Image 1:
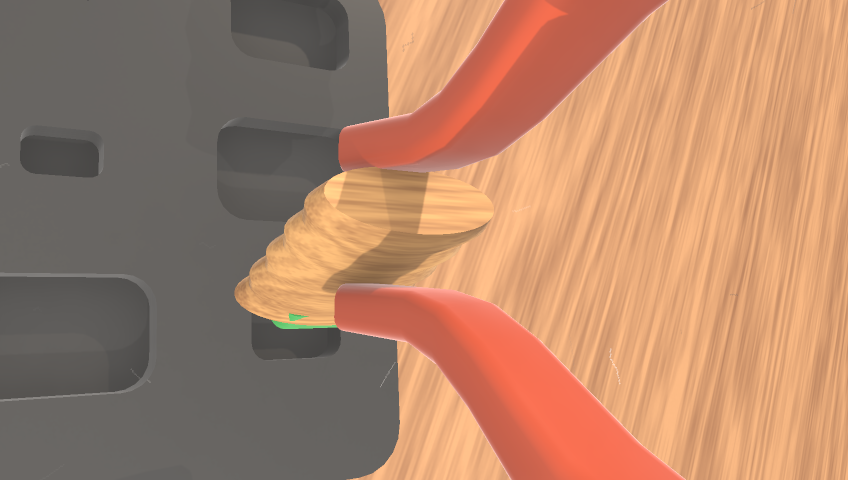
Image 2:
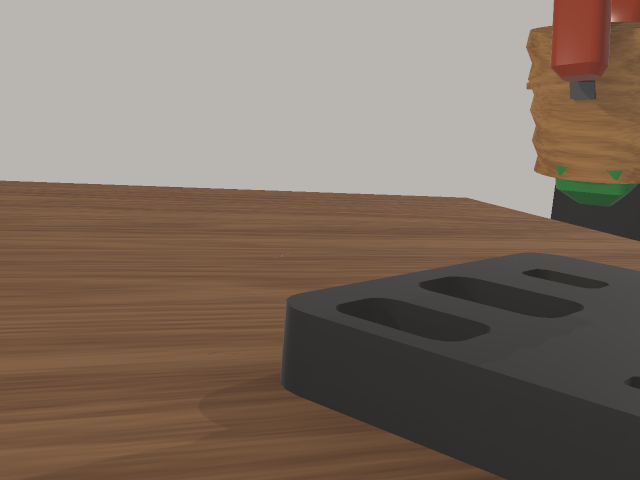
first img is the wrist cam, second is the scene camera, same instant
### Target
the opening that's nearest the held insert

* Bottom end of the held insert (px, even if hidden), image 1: [304, 309]
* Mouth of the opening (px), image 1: [297, 328]
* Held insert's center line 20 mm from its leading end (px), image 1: [352, 262]
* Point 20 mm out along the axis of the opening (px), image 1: [336, 324]
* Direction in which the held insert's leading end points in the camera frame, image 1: [-0.51, 0.45, 0.73]
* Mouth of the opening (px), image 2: [564, 278]
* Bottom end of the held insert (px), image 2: [597, 201]
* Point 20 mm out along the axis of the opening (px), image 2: [576, 199]
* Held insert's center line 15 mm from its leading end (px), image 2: [595, 140]
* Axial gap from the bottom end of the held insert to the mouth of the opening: 20 mm
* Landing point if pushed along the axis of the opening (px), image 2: [585, 285]
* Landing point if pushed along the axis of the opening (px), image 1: [267, 314]
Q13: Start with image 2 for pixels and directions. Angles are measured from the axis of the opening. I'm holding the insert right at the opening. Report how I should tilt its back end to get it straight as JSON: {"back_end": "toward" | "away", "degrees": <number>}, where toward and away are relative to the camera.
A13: {"back_end": "away", "degrees": 17.0}
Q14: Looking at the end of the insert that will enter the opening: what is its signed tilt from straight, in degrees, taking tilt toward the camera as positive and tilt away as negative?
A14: -17.0°
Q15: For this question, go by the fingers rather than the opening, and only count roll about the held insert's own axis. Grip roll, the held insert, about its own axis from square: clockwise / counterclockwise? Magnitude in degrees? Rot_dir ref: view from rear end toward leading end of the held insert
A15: 0.5 deg clockwise
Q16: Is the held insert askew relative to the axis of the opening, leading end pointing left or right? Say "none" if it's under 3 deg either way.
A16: Right
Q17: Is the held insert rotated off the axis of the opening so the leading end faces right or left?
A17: Right
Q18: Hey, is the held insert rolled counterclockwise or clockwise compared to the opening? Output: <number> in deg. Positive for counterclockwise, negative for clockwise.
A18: 0.8
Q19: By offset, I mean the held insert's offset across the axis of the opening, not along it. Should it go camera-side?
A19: No.
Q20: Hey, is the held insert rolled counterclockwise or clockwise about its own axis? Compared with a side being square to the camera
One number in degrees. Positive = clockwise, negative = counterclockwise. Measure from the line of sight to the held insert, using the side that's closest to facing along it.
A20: 22.8
